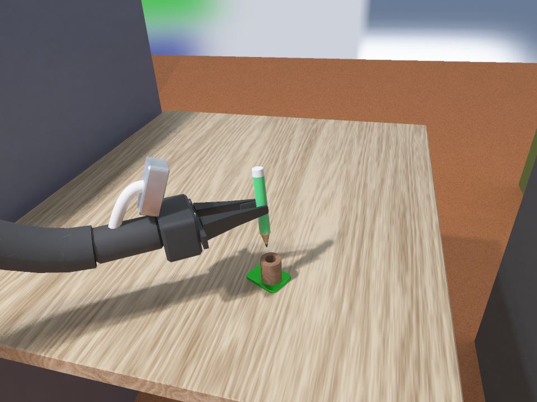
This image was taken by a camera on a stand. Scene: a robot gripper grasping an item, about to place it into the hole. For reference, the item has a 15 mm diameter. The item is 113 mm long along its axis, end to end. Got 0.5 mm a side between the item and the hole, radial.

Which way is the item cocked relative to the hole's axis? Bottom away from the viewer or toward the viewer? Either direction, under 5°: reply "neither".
Toward
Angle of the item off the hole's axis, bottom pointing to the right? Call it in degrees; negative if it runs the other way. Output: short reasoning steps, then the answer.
Bottom at [266, 247]
50 mm back along its center line: [262, 213]
If it were straight, that would be at [265, 216]
The difference has a component of 2.1 px to the left
At about 0.77 px/mm, that's 2.1 / 0.77 = 2.7 mm
Its upper end leans asin(2.7 / 50) = 3° that way, so its bottom points to the right
Answer: 3
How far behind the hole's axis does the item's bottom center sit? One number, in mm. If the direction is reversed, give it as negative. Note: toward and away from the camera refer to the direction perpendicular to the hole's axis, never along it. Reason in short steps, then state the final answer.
Bottom at [266, 247], hole at [270, 258]
Gap along the axis ≈ 19.0 mm
Pushed straight in, it lands at [267, 257]
Its miss has a component of 1.2 px away from the viewer
Scale that way ≈ 0.47 px/mm
Offset = 1.2 / 0.47 = 2.6 mm
Answer: 2.6
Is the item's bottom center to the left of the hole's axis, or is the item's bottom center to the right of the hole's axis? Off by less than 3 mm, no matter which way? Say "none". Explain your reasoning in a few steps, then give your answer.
Bottom at [266, 247], hole at [270, 258]
Gap along the axis ≈ 19.0 mm
Pushed straight in, it lands at [267, 257]
Its miss has a component of 3.2 px to the left
Scale that way ≈ 0.73 px/mm
Offset = 3.2 / 0.73 = 4.4 mm
Answer: Left
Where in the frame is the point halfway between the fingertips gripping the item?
[265, 205]
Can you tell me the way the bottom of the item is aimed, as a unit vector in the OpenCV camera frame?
[0.10, 0.92, 0.37]
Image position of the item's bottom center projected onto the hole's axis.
[270, 248]
